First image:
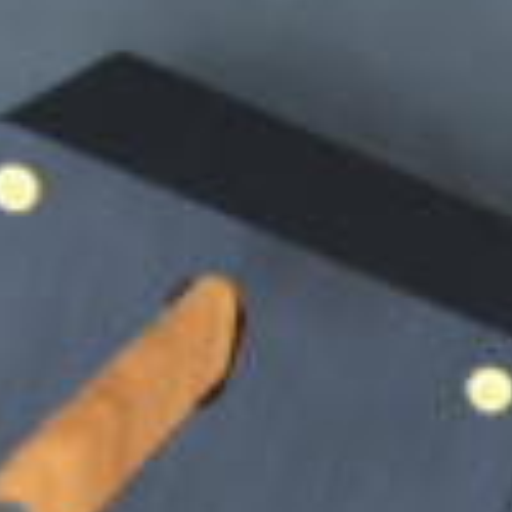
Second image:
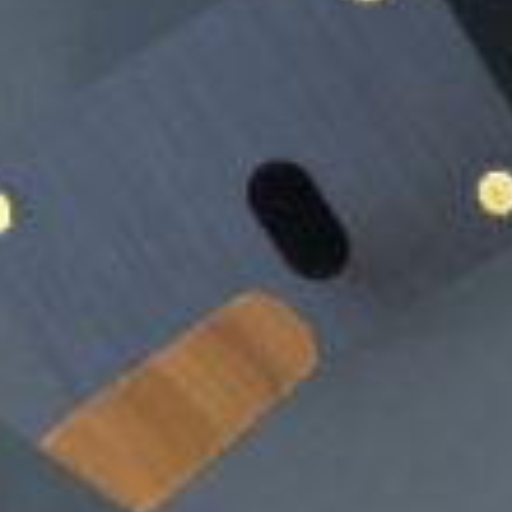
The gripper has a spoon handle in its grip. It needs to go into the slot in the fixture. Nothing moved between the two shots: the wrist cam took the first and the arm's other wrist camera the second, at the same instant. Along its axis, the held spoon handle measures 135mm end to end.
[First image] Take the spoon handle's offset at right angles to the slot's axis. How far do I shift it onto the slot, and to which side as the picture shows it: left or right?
6.0 mm to the left

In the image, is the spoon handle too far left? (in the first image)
No

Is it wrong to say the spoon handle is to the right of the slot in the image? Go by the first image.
No

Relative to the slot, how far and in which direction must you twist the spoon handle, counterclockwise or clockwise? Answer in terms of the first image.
Twist it 11.0° clockwise.

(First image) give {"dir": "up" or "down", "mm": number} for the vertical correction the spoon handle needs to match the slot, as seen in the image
{"dir": "down", "mm": 6.0}
